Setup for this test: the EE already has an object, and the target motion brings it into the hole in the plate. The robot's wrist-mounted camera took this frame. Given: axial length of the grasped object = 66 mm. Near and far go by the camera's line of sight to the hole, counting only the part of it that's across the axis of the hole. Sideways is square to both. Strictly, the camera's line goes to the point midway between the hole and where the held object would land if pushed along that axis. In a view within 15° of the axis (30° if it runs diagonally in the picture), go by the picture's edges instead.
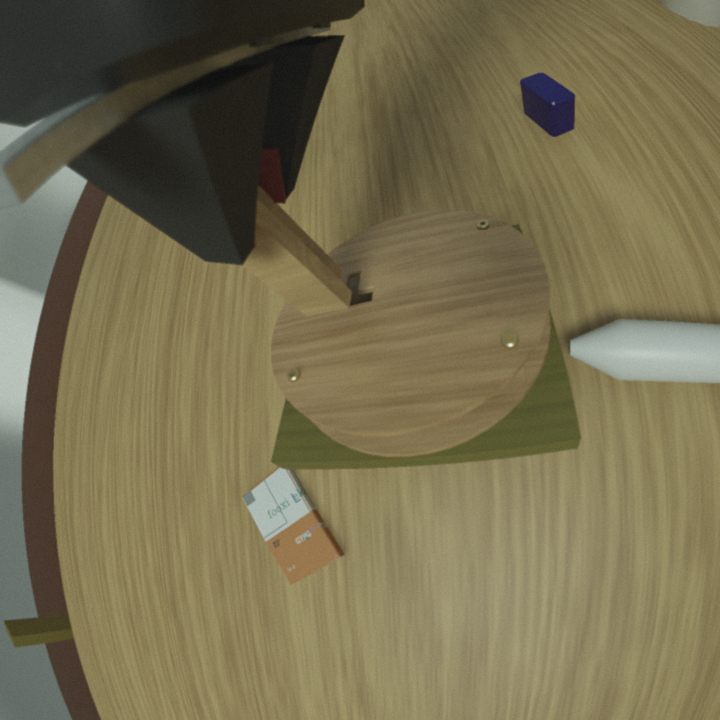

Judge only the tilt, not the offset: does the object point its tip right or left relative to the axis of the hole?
right

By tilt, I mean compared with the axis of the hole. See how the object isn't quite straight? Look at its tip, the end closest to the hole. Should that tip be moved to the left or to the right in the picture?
Left

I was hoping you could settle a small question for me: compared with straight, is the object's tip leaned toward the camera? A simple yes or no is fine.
No

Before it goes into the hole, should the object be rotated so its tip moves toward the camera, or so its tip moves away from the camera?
It should be rotated so its tip moves toward the camera.

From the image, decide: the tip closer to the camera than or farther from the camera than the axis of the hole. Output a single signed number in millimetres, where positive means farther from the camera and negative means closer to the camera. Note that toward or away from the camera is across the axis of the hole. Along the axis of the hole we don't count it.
-7.8

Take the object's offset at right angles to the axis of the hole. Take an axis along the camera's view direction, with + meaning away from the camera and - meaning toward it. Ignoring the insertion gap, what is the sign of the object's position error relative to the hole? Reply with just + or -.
-

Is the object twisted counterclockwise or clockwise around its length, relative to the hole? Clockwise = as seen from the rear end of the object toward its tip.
clockwise

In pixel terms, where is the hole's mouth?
[351, 288]

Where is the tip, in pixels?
[332, 292]

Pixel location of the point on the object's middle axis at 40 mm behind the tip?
[265, 229]

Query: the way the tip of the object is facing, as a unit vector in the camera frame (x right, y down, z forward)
[0.51, 0.40, 0.76]

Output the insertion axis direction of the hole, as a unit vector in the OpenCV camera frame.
[0.40, 0.56, 0.72]

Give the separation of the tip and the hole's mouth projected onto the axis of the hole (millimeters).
8.9 mm

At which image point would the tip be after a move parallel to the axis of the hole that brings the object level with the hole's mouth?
[342, 306]

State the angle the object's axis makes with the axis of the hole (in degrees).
12 deg
